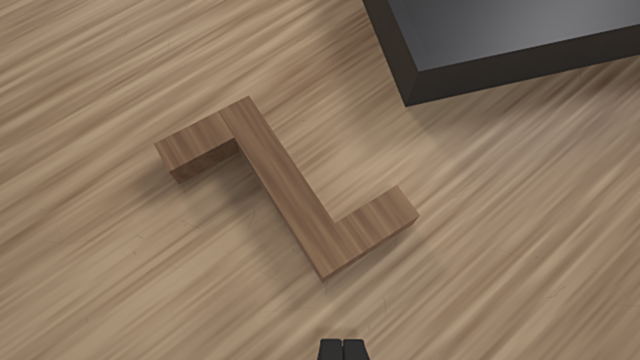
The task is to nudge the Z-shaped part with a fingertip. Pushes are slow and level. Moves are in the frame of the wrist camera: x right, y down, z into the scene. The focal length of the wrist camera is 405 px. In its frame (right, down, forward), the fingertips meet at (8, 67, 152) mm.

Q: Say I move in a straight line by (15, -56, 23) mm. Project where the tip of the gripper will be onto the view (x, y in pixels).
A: (373, 204)

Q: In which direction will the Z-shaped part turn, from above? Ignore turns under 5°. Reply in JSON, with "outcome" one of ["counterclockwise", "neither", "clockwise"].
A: {"outcome": "counterclockwise"}

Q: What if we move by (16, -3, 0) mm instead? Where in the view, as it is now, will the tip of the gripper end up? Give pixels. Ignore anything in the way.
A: (383, 349)

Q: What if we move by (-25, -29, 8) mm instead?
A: (278, 275)
